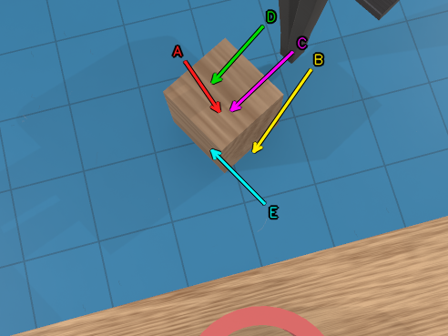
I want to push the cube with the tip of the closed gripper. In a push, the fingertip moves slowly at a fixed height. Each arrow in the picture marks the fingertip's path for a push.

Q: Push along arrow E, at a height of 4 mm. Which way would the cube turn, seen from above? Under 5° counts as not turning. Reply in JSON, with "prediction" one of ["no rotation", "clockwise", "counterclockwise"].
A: {"prediction": "clockwise"}
